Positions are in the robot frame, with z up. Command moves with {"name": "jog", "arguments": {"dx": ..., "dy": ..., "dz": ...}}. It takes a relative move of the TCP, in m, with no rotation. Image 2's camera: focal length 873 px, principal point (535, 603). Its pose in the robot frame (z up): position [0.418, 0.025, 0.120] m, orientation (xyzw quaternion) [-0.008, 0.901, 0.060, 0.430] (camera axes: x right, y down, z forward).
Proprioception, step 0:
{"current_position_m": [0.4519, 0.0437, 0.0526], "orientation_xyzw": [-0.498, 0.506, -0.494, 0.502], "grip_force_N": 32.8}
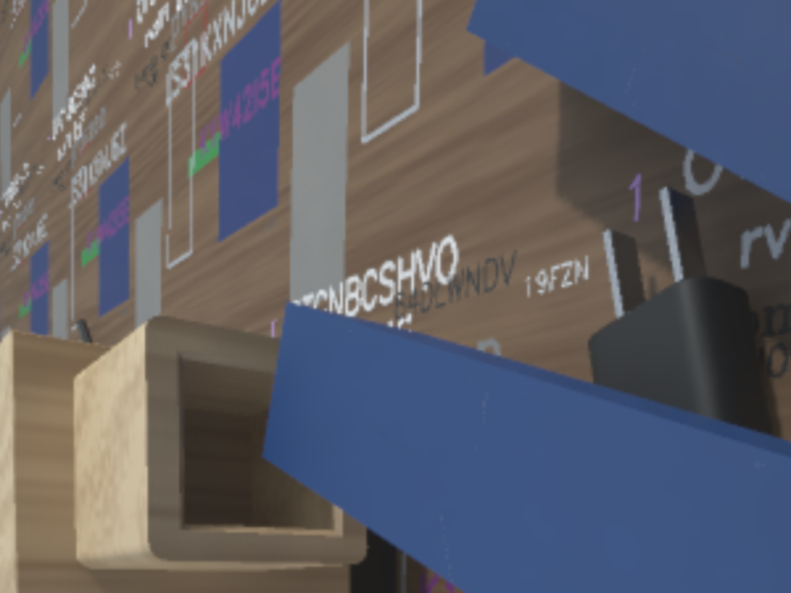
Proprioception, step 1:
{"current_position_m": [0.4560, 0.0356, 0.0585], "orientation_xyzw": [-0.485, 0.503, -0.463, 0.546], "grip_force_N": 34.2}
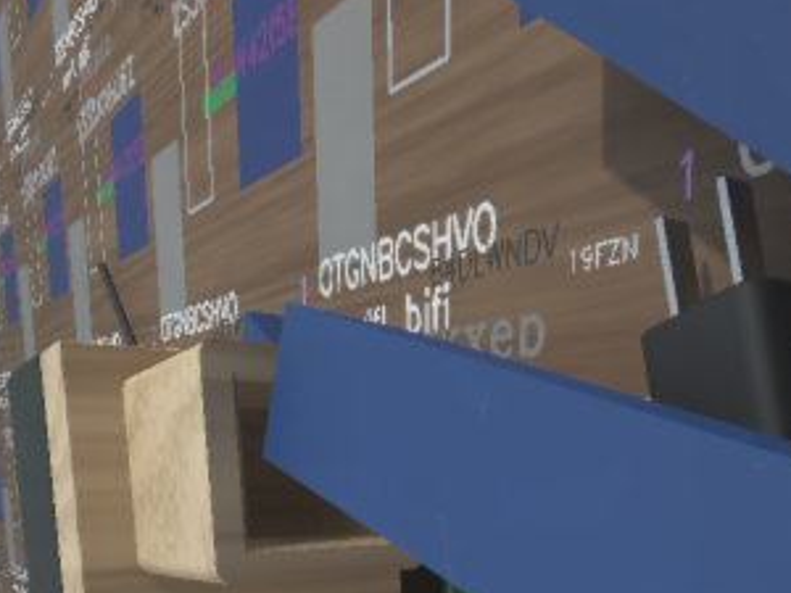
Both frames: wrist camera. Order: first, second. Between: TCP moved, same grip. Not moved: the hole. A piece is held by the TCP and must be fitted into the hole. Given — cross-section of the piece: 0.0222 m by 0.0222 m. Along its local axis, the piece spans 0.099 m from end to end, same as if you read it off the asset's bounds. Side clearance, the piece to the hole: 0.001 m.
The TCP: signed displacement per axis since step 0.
[0.0041, -0.0081, 0.0059]
